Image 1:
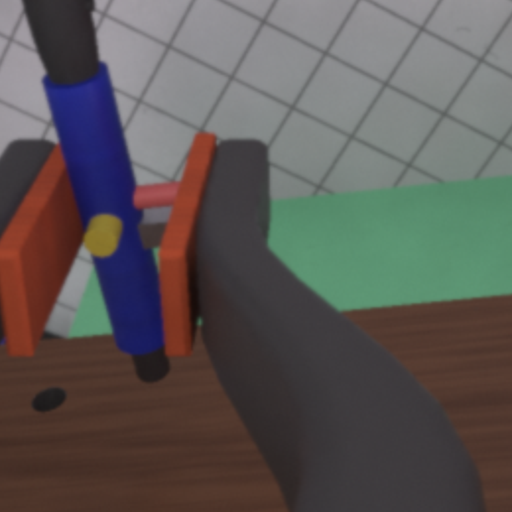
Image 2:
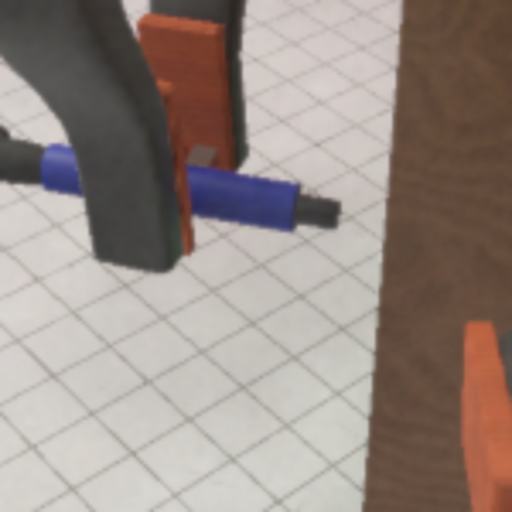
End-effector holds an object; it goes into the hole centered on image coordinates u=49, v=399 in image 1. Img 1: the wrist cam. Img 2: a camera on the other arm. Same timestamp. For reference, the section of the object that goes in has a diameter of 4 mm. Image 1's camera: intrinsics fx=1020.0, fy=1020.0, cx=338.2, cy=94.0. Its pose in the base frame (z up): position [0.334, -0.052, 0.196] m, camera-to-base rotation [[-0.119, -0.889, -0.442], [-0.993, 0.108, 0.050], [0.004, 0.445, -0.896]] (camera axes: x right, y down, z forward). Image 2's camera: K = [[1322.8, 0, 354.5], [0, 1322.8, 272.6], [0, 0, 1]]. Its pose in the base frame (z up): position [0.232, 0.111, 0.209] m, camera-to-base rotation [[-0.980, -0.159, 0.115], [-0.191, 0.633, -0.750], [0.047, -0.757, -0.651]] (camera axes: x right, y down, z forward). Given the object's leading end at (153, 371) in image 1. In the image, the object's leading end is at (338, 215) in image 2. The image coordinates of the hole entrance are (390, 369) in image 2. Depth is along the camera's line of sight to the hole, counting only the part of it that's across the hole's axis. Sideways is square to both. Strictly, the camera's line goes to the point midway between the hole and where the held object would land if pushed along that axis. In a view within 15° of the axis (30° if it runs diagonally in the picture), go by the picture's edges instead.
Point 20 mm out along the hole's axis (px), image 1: (8, 274)
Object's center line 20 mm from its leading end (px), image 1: (116, 230)
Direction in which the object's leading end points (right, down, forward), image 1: [0.12, 0.88, 0.45]
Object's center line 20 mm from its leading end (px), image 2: (188, 190)
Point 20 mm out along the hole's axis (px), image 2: (231, 342)
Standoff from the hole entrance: 10.4 mm
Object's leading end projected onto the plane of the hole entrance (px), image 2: (417, 228)
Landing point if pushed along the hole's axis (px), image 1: (170, 437)
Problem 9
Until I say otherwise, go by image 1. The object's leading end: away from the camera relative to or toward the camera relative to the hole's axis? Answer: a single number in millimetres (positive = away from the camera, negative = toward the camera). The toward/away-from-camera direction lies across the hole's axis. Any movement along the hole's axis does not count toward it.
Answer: -14.6
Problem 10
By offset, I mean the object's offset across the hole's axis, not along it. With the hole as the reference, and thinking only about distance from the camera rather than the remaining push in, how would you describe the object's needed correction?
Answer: Further from the camera
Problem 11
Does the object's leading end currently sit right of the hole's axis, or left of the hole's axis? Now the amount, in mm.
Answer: 12.7 mm right
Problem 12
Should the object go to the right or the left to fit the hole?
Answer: It should go to the left.
